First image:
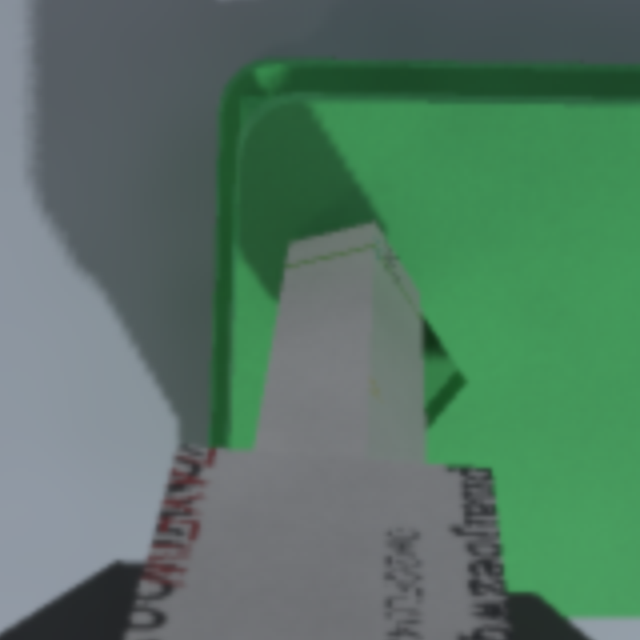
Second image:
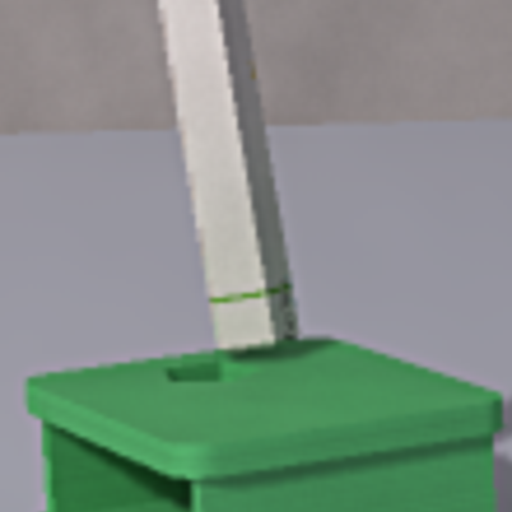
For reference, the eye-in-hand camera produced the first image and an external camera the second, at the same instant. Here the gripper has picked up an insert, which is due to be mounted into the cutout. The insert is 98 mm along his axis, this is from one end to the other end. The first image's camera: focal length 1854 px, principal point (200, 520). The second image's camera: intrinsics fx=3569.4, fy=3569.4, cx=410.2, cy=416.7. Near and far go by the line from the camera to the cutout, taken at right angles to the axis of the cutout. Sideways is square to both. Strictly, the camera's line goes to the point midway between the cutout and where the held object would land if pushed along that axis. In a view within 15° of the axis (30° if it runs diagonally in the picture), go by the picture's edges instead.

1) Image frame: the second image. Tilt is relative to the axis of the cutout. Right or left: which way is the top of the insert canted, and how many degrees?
Left, 7 degrees
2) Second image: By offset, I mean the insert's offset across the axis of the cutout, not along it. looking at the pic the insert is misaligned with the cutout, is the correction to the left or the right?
to the left
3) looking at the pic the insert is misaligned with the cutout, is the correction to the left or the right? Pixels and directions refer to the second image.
to the left
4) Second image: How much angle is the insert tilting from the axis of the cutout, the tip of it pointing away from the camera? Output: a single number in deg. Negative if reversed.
-7
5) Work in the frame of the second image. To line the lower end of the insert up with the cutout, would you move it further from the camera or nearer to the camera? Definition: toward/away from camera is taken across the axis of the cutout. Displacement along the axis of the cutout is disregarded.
nearer
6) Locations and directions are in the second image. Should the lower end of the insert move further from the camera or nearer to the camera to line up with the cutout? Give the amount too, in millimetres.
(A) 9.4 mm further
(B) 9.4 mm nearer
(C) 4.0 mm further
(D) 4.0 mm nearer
B
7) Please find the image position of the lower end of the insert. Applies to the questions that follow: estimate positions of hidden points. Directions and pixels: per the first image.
(346, 286)
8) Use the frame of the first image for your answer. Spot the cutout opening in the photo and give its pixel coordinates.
(385, 381)
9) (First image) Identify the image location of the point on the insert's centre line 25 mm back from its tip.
(340, 372)
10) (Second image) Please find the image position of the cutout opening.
(210, 371)
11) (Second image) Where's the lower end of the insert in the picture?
(256, 345)
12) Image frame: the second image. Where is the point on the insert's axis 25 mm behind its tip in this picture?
(231, 199)
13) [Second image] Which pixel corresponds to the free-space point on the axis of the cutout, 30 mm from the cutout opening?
(201, 192)
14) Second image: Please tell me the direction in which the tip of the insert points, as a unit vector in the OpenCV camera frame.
[0.16, 0.98, 0.09]
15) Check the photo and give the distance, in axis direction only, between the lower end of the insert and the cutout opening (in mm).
2.2
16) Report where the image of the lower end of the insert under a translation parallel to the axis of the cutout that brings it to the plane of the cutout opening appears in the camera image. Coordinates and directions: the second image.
(257, 358)
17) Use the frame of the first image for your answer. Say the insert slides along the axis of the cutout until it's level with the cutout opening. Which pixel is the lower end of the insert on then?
(343, 280)
